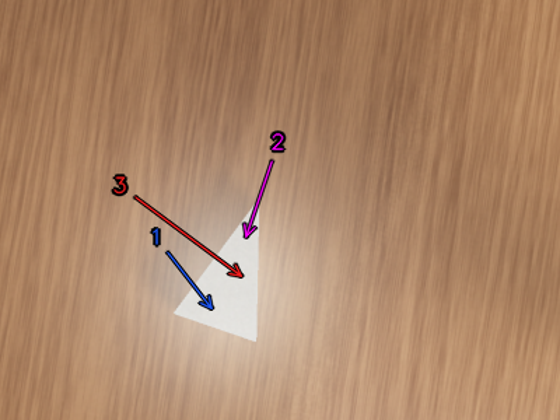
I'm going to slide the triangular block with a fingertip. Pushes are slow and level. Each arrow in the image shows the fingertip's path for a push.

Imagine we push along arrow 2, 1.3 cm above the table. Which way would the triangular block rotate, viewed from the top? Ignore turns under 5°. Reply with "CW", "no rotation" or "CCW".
no rotation
